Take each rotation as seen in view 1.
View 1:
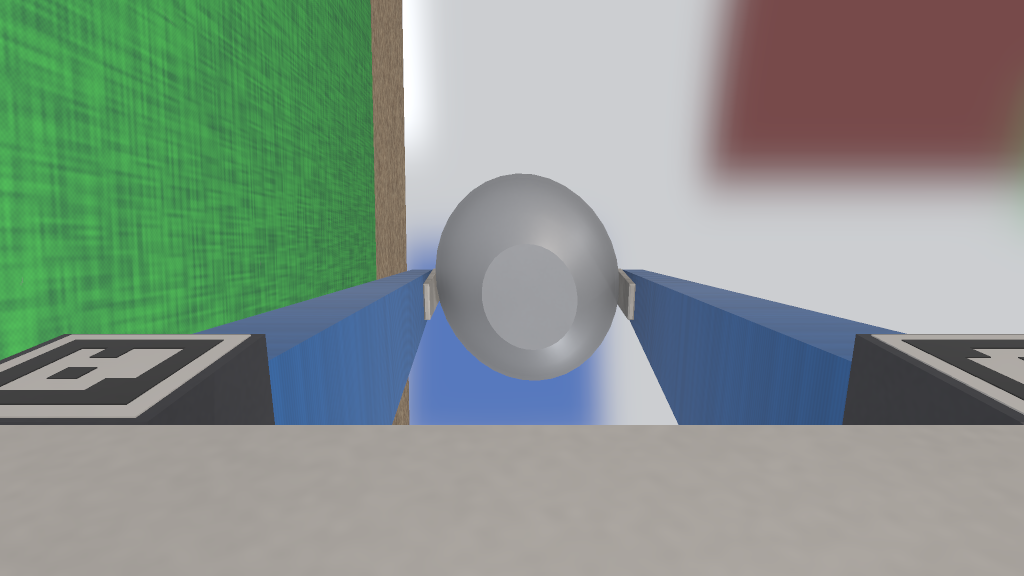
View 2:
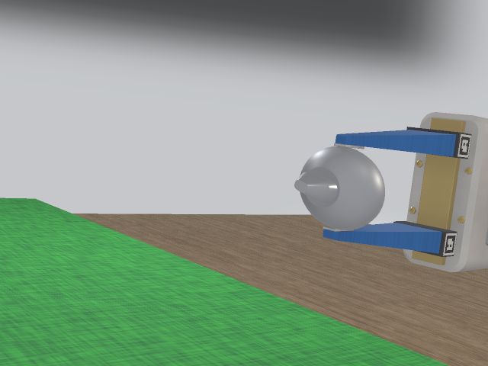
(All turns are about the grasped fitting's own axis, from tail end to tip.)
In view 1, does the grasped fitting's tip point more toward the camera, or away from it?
Away
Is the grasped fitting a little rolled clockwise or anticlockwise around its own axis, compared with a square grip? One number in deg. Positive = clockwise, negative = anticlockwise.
-15
